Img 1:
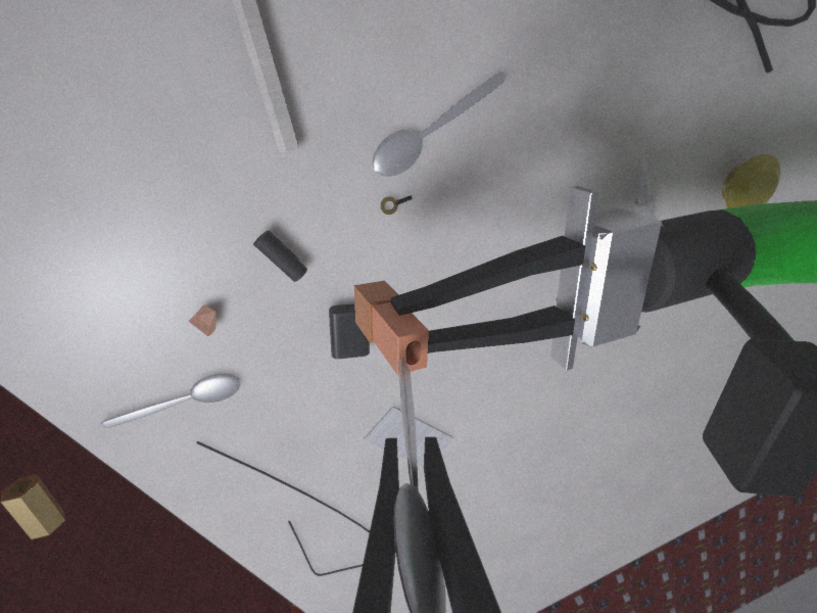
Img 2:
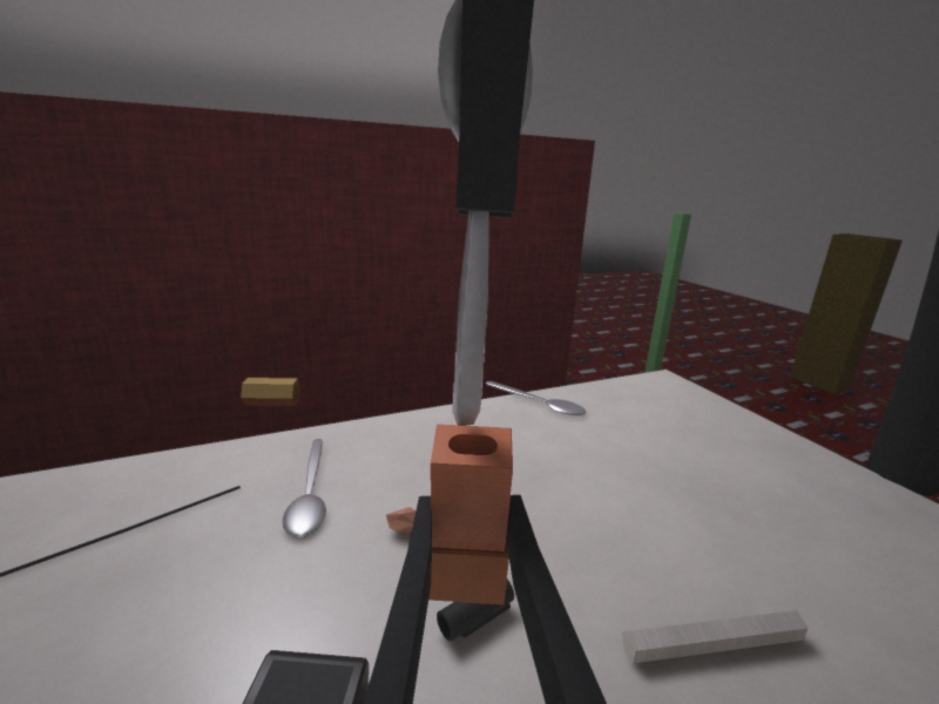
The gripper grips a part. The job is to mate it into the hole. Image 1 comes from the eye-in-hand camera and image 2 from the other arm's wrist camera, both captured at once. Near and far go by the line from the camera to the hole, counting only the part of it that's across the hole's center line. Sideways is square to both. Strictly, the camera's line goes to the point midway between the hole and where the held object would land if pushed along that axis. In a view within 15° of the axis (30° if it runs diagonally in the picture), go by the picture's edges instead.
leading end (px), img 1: (403, 362)
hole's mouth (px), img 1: (413, 353)
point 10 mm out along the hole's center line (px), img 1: (422, 363)
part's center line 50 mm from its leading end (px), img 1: (410, 436)
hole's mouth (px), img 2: (472, 444)
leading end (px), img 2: (465, 424)
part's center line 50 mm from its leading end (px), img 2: (476, 250)
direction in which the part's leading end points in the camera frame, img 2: [-0.06, 0.98, 0.18]
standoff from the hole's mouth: 2.0 mm
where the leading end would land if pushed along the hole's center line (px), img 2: (465, 429)
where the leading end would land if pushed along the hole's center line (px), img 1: (402, 359)
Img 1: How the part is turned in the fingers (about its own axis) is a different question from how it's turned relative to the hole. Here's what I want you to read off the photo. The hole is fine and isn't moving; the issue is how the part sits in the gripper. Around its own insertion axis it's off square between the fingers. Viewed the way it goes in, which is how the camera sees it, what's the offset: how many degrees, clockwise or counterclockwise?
29 degrees counterclockwise
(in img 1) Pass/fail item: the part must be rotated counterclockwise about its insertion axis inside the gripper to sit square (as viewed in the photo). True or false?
False
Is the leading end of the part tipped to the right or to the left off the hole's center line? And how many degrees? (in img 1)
right, 17 deg
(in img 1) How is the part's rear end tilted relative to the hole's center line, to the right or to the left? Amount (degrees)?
left, 17 deg
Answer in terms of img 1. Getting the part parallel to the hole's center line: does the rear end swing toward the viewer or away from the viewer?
away
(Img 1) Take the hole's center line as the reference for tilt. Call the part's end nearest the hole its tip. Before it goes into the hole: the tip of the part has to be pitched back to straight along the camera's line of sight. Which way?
Toward the lens
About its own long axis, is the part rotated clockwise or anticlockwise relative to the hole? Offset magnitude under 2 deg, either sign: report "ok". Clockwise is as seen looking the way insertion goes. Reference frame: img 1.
anticlockwise
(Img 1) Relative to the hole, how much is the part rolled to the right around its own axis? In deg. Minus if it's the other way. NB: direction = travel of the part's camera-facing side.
-29
